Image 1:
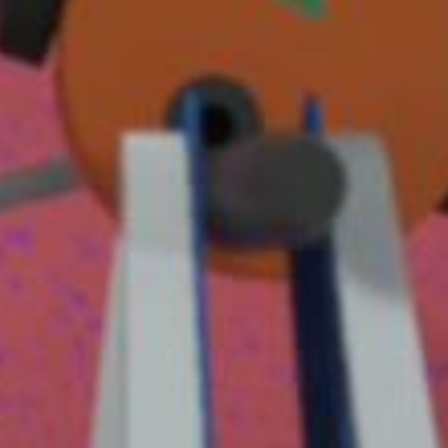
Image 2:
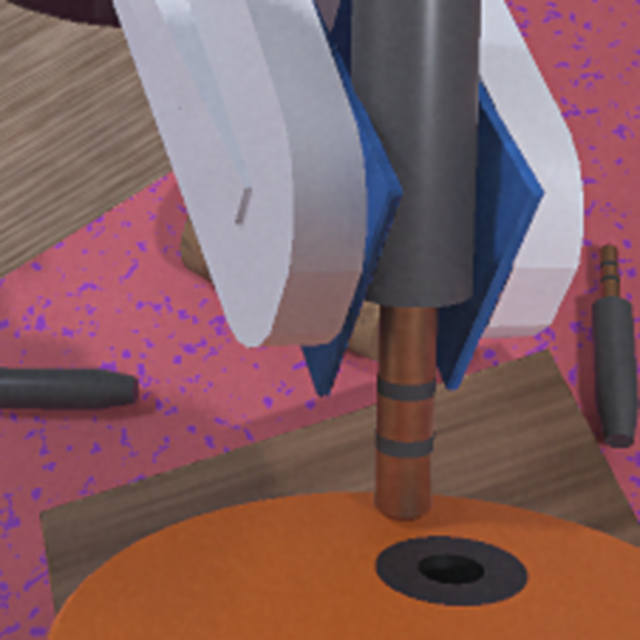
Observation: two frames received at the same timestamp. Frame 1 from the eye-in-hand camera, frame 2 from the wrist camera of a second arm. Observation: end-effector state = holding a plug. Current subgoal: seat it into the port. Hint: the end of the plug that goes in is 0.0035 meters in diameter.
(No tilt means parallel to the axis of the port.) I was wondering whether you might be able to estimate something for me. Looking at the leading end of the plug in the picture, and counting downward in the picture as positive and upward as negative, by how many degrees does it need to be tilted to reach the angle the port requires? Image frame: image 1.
-2°

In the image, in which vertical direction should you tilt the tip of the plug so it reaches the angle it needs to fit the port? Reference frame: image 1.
Up

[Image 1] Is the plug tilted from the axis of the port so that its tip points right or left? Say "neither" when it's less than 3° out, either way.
neither

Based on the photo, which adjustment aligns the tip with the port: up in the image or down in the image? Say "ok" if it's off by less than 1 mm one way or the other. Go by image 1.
up
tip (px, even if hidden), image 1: [212, 210]
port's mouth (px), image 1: [213, 125]
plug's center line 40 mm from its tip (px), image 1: [301, 183]
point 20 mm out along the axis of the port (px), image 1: [246, 109]
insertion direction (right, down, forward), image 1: [-0.03, 0.07, 1.00]
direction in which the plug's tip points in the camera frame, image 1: [-0.04, 0.10, 0.99]
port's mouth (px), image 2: [450, 569]
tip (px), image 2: [402, 512]
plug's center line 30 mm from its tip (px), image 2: [416, 24]
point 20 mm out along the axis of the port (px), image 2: [461, 217]
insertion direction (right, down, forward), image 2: [-0.02, 1.00, 0.06]
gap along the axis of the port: 0.4 mm
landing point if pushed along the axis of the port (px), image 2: [402, 519]
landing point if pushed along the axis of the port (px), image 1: [211, 210]
